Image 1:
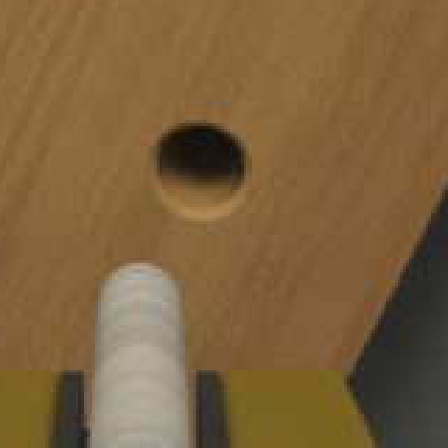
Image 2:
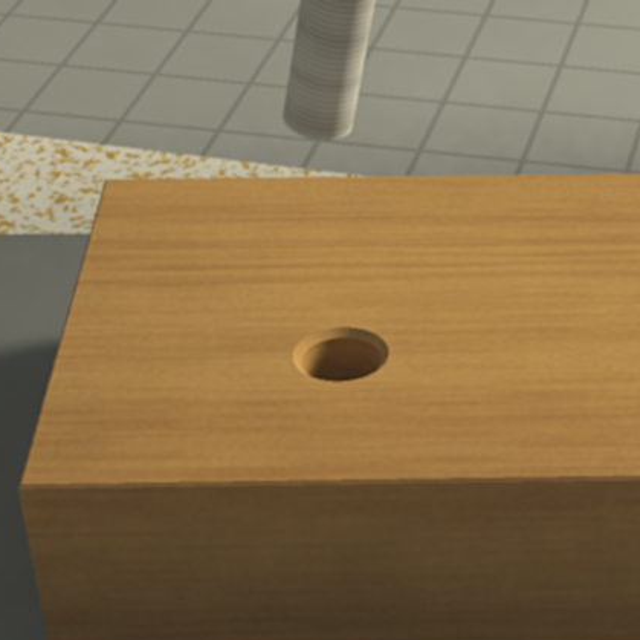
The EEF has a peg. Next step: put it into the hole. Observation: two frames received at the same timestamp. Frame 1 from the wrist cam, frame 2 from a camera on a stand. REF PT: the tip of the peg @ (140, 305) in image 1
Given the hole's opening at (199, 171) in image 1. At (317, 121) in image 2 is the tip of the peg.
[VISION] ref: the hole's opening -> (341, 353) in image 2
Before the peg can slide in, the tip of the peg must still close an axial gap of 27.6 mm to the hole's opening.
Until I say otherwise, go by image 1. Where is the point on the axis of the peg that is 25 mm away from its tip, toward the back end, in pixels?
(140, 420)
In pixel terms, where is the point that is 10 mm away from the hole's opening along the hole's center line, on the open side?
(190, 216)
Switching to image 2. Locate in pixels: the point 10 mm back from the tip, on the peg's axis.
(331, 36)
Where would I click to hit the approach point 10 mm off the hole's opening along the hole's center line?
(335, 277)
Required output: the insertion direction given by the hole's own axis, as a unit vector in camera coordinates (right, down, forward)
[-0.01, 0.79, 0.61]
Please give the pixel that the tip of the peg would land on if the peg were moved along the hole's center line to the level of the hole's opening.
(332, 340)
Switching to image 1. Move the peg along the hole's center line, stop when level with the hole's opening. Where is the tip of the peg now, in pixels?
(172, 169)
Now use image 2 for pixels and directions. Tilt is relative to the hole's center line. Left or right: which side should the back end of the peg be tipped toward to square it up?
Left
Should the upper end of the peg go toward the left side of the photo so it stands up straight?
Yes
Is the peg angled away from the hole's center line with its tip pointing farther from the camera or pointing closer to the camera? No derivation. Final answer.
farther
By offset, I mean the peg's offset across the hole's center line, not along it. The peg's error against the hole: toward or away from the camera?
Away
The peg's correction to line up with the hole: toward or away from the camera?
Toward
